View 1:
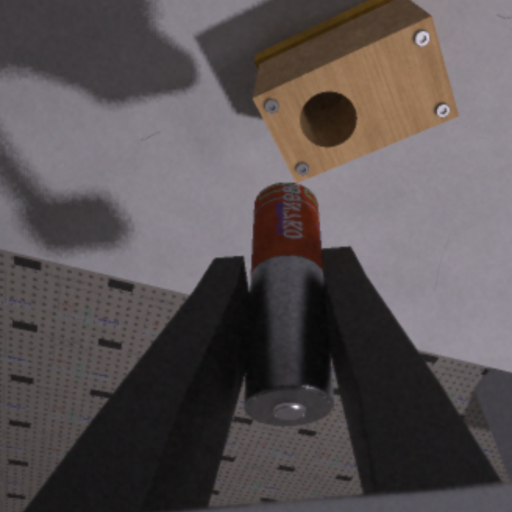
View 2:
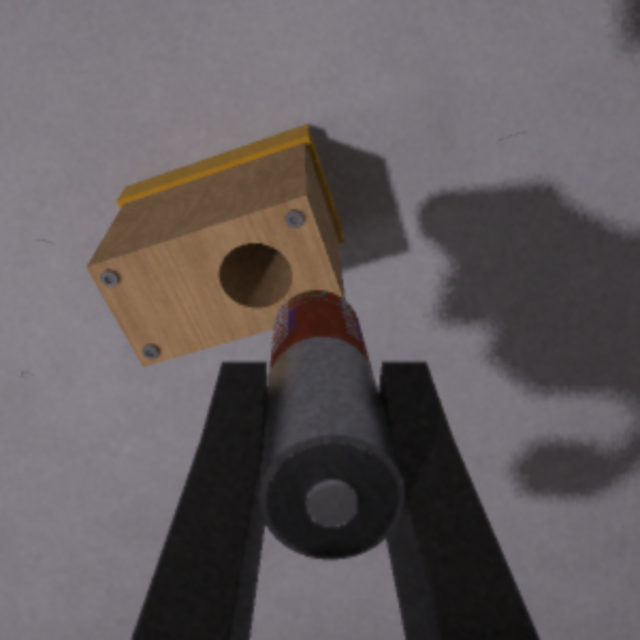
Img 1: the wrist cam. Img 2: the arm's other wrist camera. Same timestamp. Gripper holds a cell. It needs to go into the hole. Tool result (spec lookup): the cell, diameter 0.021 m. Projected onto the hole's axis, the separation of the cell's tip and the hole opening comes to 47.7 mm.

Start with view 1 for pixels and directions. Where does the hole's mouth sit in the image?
(328, 120)

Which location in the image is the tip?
(286, 206)

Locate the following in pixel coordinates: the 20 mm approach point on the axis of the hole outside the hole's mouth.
(332, 139)

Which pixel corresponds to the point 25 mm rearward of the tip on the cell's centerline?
(287, 263)

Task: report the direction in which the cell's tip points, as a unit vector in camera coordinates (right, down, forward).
[-0.05, -0.73, 0.68]

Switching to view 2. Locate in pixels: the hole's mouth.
(255, 276)

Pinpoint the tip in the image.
(316, 331)

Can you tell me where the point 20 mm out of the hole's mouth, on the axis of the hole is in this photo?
(251, 309)

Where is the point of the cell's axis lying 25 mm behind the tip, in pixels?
(320, 373)

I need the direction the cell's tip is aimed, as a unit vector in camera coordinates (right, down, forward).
[-0.01, -0.33, 0.94]

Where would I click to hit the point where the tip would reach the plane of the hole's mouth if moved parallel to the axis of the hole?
(312, 246)

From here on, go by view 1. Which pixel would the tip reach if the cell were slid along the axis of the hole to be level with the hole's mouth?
(287, 148)

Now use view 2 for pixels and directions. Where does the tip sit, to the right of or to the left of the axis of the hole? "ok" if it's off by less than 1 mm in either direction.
Right

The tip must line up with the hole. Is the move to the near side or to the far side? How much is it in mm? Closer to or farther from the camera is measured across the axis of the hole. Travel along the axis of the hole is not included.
11.2 mm to the far side

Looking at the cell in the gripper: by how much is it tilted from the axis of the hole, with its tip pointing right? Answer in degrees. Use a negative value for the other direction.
0

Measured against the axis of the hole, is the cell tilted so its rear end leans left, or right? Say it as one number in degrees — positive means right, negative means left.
0

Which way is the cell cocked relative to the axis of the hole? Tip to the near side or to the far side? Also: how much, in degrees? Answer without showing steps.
12° to the far side
